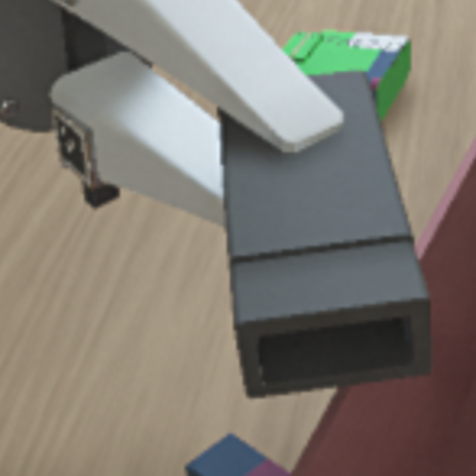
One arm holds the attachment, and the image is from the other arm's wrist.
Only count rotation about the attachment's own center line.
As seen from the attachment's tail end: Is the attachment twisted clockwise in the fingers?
yes

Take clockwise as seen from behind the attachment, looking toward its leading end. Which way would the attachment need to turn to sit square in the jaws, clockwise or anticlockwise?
anticlockwise

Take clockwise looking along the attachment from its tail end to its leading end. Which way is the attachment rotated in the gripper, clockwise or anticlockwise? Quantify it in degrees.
clockwise, 6°
